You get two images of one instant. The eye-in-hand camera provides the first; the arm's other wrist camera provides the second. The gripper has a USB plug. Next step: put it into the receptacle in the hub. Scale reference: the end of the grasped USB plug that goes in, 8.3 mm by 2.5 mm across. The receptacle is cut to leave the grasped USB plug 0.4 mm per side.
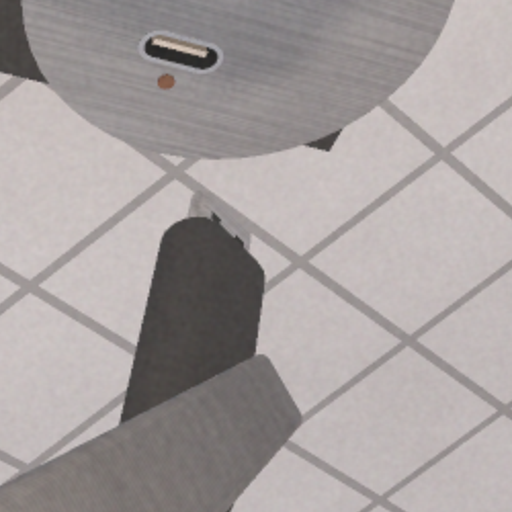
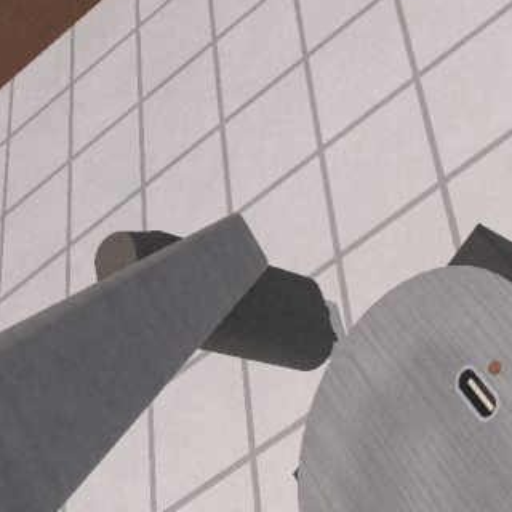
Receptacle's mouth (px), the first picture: [181, 52]
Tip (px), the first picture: [221, 216]
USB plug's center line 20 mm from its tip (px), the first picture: [198, 344]
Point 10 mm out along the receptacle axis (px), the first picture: [193, 105]
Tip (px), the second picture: [337, 331]
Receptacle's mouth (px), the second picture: [477, 392]
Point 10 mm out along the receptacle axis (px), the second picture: [431, 372]
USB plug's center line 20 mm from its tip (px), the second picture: [246, 307]
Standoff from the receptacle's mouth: 28.9 mm
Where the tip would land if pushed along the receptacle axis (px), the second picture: [475, 394]
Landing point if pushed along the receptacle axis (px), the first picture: [182, 50]
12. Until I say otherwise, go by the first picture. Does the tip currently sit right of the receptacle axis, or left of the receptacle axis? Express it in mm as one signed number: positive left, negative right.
-0.1
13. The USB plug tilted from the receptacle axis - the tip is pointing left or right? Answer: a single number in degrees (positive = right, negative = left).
14
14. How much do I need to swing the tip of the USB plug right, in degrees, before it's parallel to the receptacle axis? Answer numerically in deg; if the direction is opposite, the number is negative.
-14
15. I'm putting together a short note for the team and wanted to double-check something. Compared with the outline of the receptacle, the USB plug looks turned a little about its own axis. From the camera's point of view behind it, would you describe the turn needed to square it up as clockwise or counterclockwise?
Counterclockwise
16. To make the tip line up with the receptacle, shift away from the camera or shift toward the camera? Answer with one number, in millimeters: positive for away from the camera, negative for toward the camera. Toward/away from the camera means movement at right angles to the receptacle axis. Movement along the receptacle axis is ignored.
0.2
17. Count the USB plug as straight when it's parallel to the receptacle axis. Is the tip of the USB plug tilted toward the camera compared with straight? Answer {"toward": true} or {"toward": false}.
{"toward": false}
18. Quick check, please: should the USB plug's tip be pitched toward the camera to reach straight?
Yes
